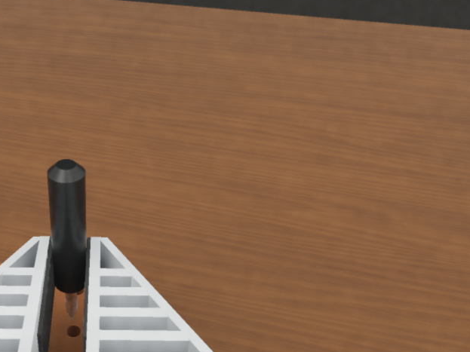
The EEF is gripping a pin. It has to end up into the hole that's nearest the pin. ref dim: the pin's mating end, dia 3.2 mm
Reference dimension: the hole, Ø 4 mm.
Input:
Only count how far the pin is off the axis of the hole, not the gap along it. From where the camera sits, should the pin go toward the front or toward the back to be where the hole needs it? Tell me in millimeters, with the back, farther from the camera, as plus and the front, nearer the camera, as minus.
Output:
-3.2 mm
